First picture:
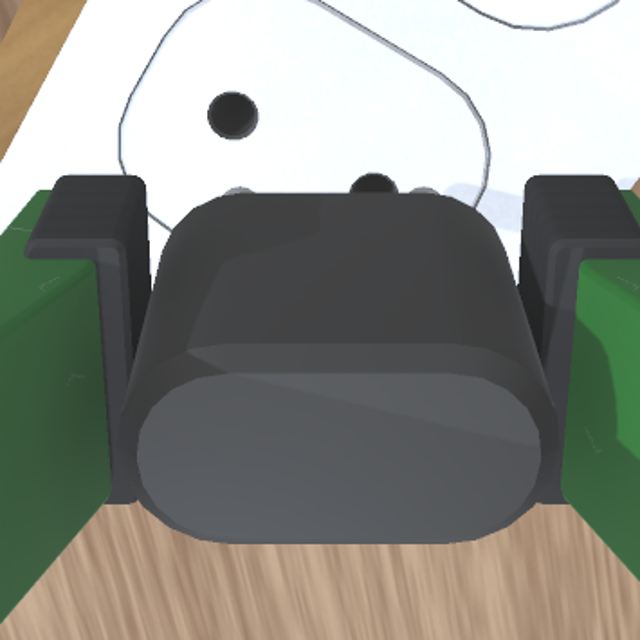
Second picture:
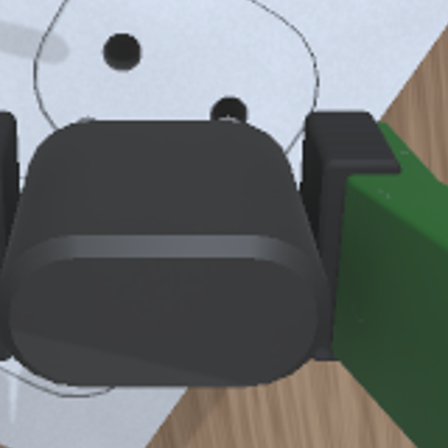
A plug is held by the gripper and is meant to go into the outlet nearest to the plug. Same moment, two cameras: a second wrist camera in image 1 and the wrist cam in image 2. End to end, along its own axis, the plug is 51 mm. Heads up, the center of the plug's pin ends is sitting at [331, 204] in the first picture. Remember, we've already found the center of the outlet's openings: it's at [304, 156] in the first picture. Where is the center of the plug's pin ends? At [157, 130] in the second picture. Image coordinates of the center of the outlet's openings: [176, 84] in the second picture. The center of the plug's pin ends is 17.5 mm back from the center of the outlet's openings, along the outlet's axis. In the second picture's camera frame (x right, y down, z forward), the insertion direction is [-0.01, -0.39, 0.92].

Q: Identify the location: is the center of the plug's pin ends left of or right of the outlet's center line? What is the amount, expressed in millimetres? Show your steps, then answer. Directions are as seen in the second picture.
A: Tip at [157, 130], outlet at [176, 84]
Gap along the axis ≈ 17.5 mm
Pushed straight in, it lands at [155, 94]
Its miss has a component of 22.0 px left
Scale that way ≈ 6.6 px/mm
Offset = 22.0 / 6.6 = 3.3 mm
So: Left, 3.3 mm
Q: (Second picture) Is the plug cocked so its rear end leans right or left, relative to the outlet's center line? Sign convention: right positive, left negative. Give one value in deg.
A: -1
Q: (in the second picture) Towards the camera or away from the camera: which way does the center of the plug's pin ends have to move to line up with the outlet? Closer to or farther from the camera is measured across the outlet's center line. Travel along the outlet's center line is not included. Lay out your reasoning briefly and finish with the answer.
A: The second picture: tip at [157, 130], outlet at [176, 84]
The first picture: tip at [331, 204], outlet at [304, 156]
Let g be the gap along the axis, d the offset away from the second picture's camera, and s the offset to the right in the second picture
s ≈ -3.3 mm
In the second picture it looks 5.9 mm out along the axis: 0.28 g + 0.96 d + 0.04 s = 5.9
In the first picture it looks 4.8 mm out along the axis: 0.37 g - 0.92 d + 0.14 s = 4.8
Solving: g = 17.3 mm, d = 1.2 mm
So: Towards
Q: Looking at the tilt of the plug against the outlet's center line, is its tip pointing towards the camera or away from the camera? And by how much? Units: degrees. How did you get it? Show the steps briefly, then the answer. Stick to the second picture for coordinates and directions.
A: If it were straight, the plug would be seen about 18° from end-on
It's seen about 21° from end-on
Its rear end leans 21 - 18 = 3° away from the camera, so its tip points towards the camera
So: Towards, 3 degrees
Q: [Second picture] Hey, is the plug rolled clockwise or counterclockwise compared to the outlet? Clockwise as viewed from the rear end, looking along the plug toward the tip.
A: Counterclockwise
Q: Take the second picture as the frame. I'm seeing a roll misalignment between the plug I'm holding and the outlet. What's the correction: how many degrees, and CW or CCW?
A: 31° CW
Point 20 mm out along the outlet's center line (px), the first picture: [300, 228]
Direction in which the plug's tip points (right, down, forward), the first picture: [0.00, -0.43, 0.90]
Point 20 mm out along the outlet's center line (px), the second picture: [181, 125]
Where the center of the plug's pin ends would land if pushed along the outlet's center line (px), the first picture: [331, 143]
